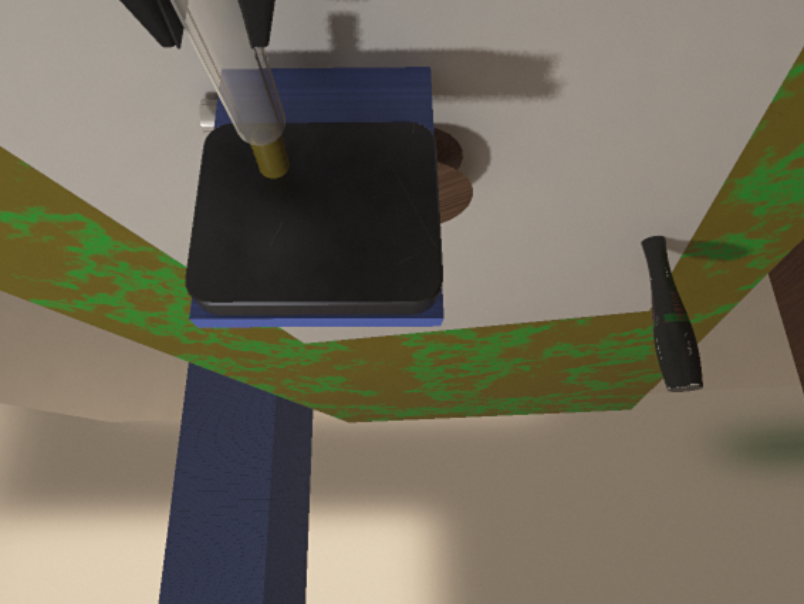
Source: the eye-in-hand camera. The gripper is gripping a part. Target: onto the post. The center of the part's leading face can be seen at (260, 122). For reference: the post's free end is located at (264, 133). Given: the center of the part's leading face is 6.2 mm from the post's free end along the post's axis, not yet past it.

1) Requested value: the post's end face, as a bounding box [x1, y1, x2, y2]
[251, 123, 277, 144]
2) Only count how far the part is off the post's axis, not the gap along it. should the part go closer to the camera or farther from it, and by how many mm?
farther from the camera, 1.4 mm
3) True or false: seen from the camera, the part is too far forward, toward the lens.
True
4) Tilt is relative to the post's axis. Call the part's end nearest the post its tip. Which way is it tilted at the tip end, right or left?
right
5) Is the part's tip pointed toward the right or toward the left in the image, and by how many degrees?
Toward the right, 2.8°
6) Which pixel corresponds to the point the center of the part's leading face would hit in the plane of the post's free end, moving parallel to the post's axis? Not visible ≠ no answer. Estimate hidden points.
(265, 137)
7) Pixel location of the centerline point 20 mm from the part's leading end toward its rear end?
(242, 78)
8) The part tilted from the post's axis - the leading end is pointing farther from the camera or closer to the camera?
Farther
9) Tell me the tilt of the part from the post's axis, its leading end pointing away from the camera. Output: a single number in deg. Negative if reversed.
10.4
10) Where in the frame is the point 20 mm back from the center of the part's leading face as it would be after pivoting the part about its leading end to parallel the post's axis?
(243, 65)
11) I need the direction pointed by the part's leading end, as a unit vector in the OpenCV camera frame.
[0.00, 0.16, 0.99]
